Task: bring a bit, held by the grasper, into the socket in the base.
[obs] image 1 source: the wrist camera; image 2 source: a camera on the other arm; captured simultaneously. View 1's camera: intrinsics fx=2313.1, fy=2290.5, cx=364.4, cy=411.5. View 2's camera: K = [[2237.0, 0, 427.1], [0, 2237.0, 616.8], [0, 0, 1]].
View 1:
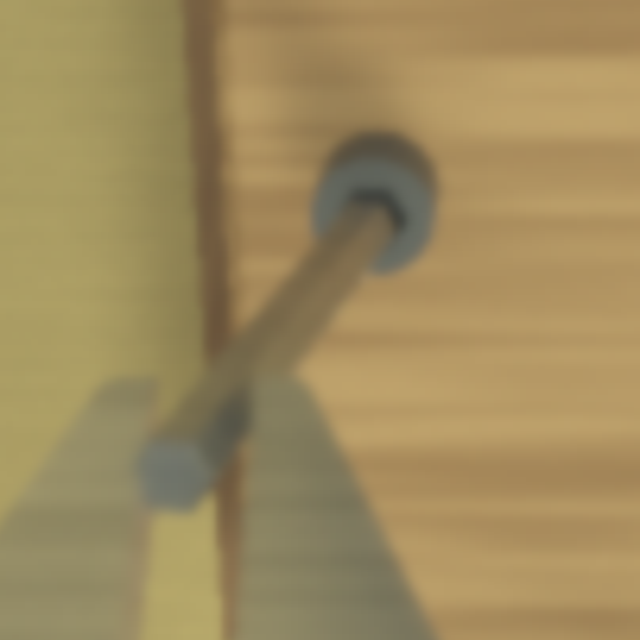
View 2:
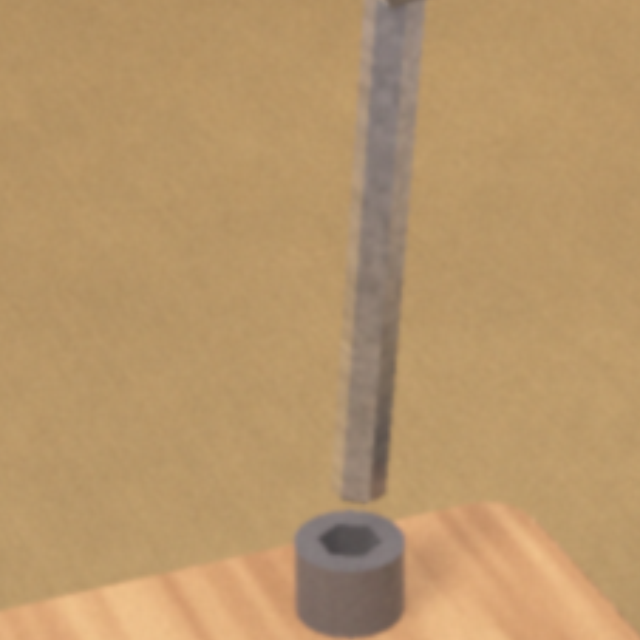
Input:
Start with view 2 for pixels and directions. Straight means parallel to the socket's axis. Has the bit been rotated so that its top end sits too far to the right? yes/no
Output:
yes
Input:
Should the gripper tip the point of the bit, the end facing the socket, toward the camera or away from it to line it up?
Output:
Away from it
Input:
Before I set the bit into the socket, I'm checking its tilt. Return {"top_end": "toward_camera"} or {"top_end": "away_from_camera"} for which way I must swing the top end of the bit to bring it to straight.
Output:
{"top_end": "toward_camera"}
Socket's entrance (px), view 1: (372, 218)
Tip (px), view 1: (365, 228)
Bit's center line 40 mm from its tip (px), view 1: (172, 475)
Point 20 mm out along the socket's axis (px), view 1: (340, 363)
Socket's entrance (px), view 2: (349, 540)
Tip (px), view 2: (358, 494)
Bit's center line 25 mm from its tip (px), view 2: (387, 98)
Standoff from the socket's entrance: 3.2 mm
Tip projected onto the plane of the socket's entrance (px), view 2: (358, 537)
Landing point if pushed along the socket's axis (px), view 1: (369, 208)
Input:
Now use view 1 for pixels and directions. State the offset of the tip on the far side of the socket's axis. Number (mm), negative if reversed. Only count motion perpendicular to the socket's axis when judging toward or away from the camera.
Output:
-0.6
